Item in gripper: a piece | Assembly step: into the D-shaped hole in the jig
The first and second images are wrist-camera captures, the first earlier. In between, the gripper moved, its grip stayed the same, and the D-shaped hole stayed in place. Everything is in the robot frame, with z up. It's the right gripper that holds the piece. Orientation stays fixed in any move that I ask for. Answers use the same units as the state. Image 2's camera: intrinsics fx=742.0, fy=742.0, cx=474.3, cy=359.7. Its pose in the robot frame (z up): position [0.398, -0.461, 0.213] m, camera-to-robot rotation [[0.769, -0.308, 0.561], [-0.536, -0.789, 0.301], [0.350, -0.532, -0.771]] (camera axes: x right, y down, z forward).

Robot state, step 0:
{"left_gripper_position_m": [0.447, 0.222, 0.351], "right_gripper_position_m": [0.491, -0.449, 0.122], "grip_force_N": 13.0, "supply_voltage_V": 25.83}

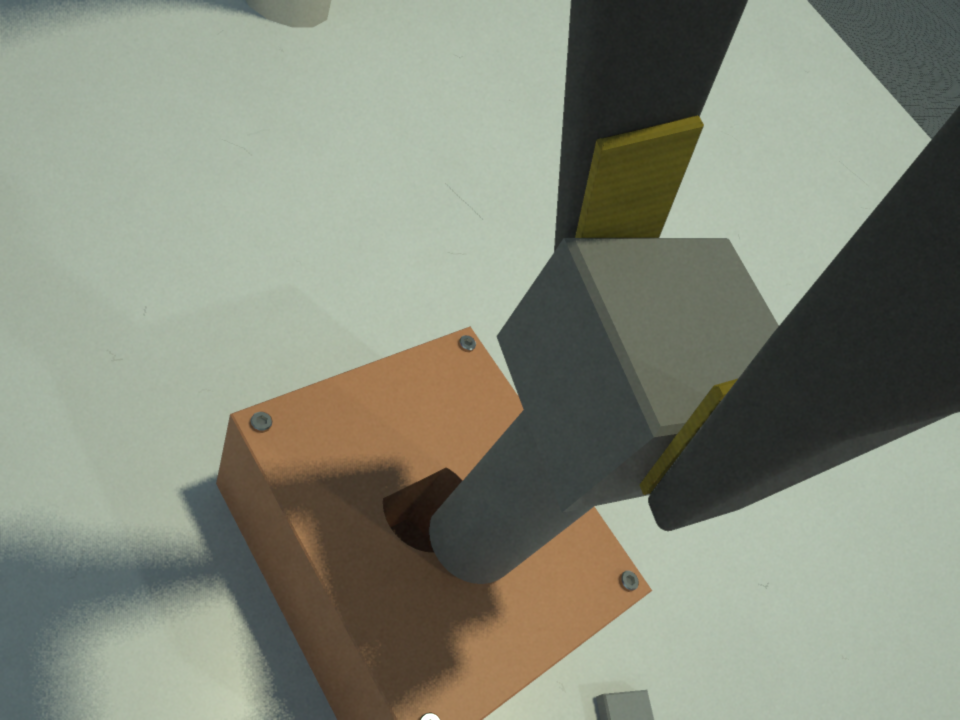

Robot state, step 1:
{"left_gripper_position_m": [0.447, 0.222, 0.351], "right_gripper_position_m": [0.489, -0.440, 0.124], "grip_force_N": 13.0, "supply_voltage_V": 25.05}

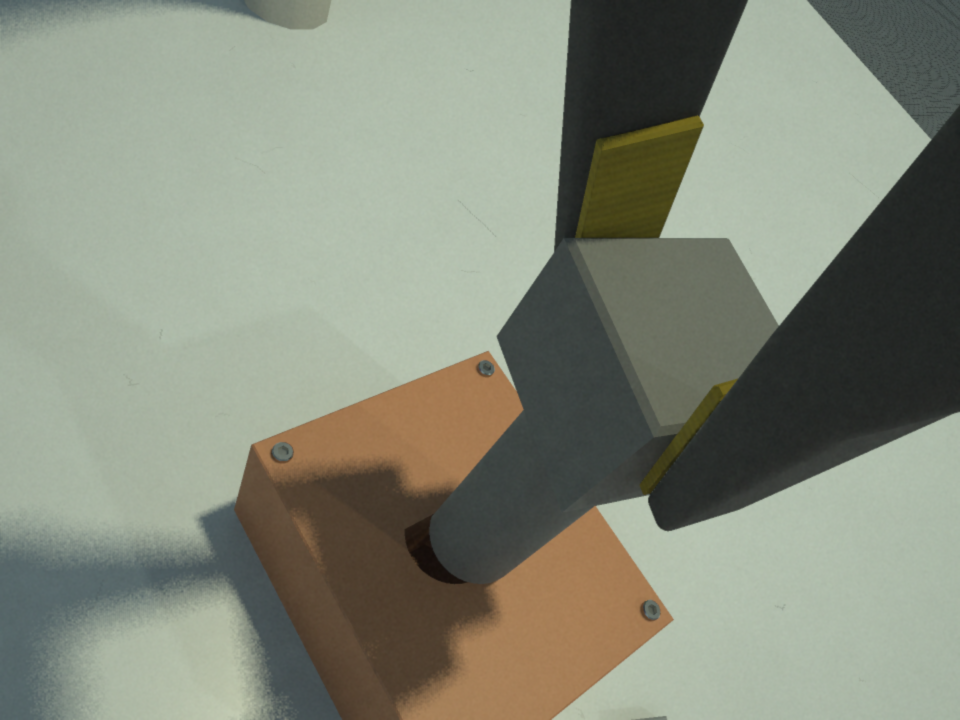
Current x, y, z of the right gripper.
[0.489, -0.440, 0.124]

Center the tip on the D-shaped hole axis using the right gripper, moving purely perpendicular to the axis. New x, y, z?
[0.485, -0.437, 0.124]
